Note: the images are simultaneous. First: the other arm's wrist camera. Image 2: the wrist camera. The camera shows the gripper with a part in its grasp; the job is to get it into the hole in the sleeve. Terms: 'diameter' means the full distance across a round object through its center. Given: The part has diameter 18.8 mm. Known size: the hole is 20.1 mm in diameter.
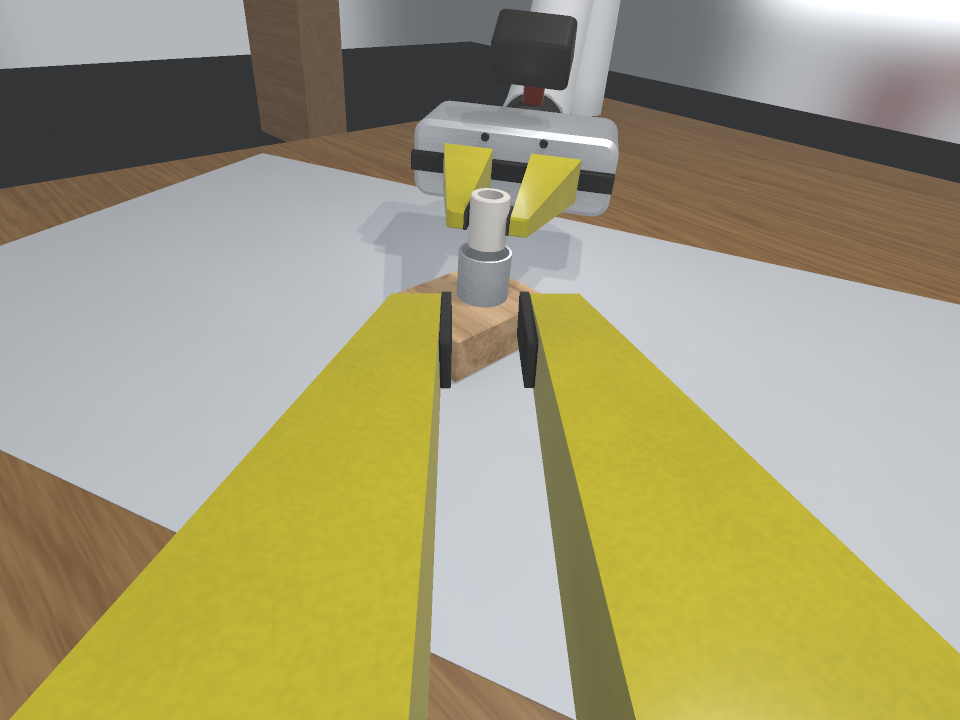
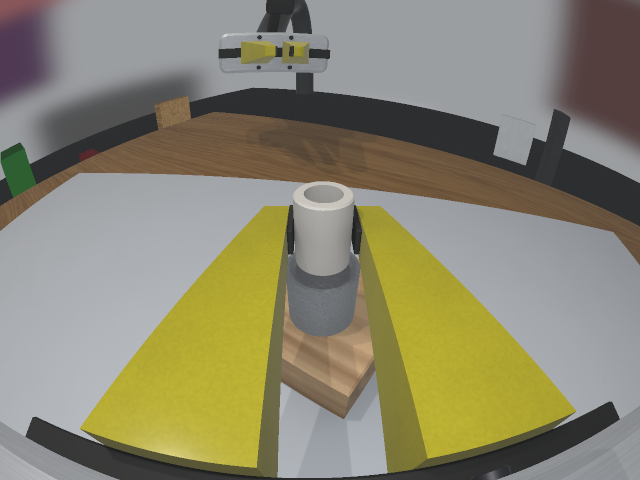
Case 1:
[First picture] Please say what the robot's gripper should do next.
It's lined up and straight, so guide it straight in.
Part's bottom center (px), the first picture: (486, 243)
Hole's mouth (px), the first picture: (485, 250)
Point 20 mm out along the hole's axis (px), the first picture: (488, 212)
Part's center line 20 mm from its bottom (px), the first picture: (489, 204)
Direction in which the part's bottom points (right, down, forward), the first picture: [-0.07, 0.81, 0.58]
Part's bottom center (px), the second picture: (322, 257)
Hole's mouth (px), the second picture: (323, 265)
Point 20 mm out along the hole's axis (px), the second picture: (324, 217)
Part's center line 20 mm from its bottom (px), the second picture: (323, 207)
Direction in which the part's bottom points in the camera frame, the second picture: [-0.01, 0.81, 0.59]
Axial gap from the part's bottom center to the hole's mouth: 3.7 mm
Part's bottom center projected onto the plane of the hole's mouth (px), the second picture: (322, 265)
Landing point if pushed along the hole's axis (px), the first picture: (485, 250)
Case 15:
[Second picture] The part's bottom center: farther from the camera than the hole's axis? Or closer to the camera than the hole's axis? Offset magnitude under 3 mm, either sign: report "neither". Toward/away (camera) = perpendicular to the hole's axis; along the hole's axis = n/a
neither
